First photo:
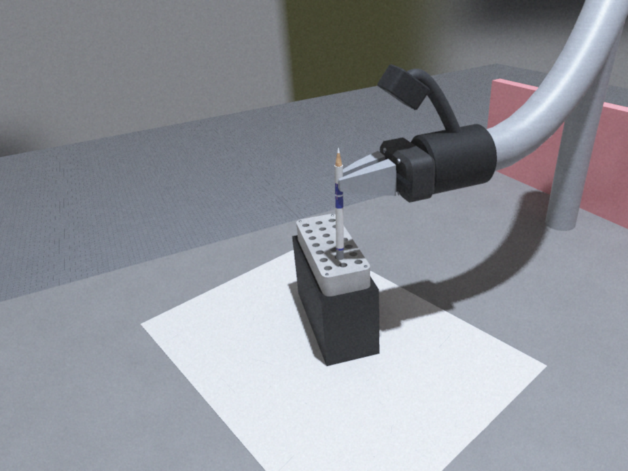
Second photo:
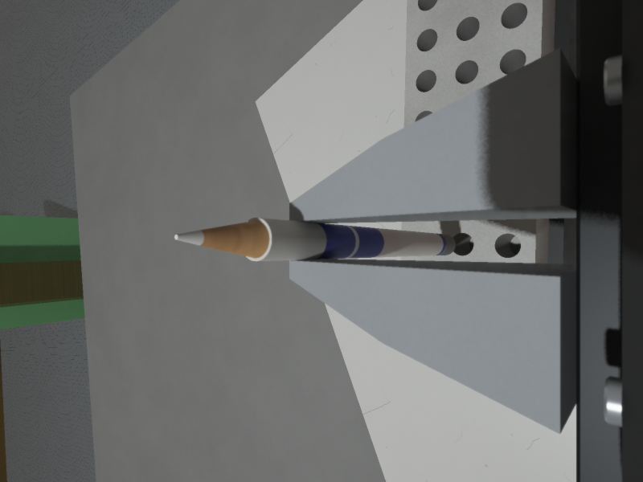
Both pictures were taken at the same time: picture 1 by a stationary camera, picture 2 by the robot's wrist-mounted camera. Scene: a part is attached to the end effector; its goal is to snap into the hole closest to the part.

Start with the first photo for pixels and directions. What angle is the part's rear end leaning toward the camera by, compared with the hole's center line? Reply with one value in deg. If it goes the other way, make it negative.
-2

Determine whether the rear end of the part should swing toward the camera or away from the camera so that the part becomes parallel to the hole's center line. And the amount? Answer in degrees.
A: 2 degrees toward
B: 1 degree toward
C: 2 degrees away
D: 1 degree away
A

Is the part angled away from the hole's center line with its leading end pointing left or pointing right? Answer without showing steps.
left

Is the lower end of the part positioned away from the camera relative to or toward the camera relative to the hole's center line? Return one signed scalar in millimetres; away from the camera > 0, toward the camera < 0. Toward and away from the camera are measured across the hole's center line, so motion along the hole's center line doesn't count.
-1.1
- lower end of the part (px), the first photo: (340, 258)
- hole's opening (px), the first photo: (343, 265)
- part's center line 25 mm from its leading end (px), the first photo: (339, 238)
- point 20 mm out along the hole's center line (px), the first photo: (342, 249)
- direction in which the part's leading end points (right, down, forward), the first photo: [0.04, 0.88, 0.47]
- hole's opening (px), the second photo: (462, 244)
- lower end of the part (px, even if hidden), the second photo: (445, 244)
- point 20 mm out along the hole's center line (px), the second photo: (443, 244)
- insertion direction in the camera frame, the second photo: [0.61, 0.00, 0.79]
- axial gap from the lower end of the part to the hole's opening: 9.2 mm
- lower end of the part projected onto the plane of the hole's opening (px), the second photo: (454, 244)
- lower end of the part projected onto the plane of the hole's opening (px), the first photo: (340, 265)

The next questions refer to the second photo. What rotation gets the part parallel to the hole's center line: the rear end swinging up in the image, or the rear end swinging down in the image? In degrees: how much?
1 degree down
